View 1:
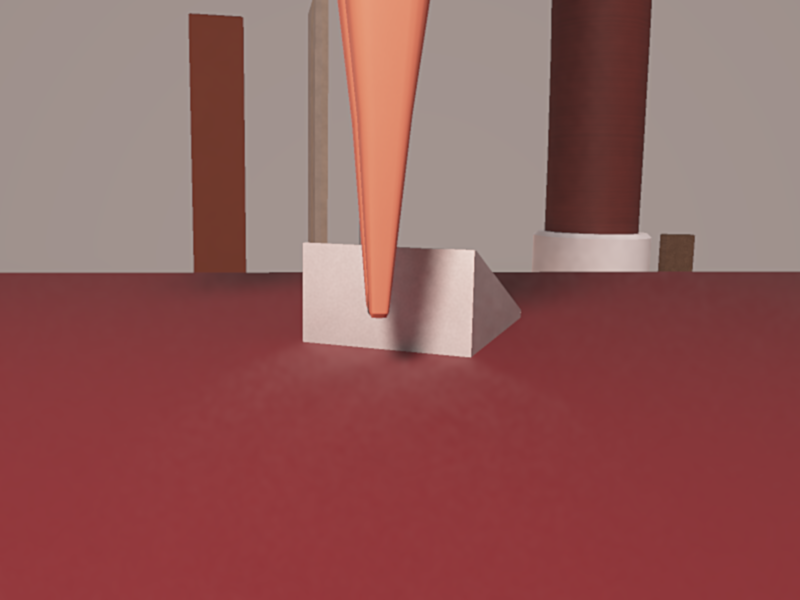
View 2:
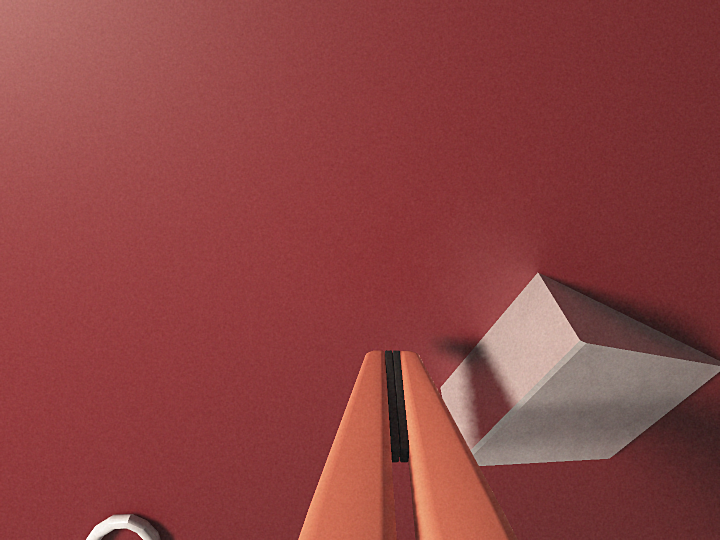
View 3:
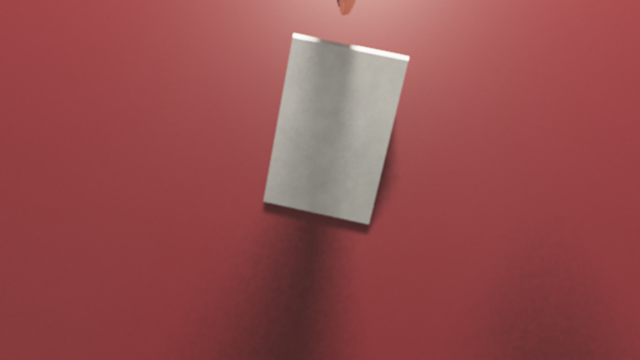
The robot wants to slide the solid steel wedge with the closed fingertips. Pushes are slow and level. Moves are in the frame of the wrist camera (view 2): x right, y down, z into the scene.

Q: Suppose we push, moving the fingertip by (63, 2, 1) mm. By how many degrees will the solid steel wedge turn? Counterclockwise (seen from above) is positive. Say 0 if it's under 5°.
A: -36

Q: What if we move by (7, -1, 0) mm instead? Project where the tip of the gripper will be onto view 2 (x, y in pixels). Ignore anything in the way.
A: (414, 351)

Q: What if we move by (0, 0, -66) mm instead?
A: (421, 435)

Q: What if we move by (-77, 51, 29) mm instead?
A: (176, 480)
